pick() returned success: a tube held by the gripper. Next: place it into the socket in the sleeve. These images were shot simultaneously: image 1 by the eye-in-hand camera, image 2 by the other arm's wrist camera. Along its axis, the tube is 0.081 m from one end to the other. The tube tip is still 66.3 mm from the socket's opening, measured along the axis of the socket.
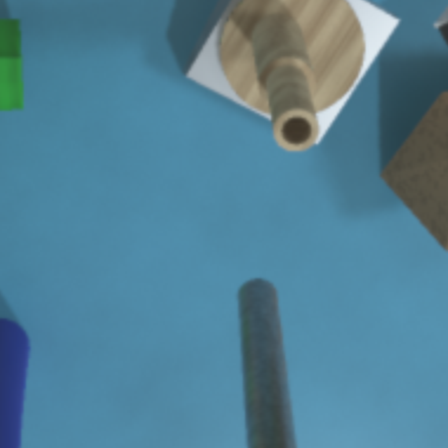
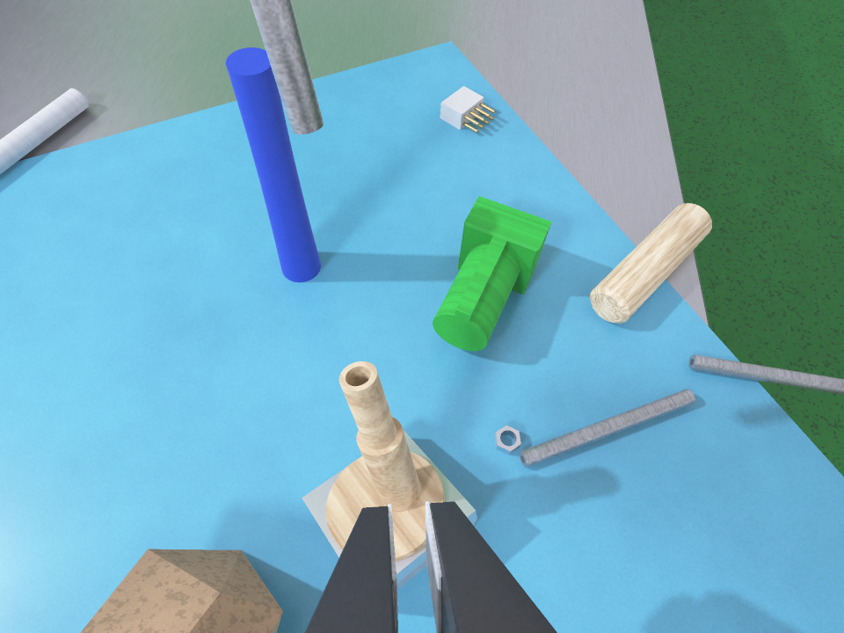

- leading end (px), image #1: (257, 295)
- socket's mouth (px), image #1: (296, 130)
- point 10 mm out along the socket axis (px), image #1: (300, 149)
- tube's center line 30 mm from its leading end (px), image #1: (267, 404)
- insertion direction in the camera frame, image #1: [-0.09, -0.45, 0.89]
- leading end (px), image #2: (307, 126)
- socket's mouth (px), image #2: (358, 375)
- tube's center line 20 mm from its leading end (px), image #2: (277, 23)
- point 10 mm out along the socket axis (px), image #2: (349, 351)
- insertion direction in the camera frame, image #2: [0.16, 0.72, 0.68]
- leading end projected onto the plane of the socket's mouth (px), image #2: (375, 343)
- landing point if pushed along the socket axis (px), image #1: (242, 135)

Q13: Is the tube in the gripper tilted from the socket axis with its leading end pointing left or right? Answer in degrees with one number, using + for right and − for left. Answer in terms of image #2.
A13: -1

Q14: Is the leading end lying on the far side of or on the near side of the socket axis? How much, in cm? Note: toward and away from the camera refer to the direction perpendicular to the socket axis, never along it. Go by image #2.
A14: far side, 1.01 cm

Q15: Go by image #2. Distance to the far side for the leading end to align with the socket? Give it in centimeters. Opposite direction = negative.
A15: -1.01
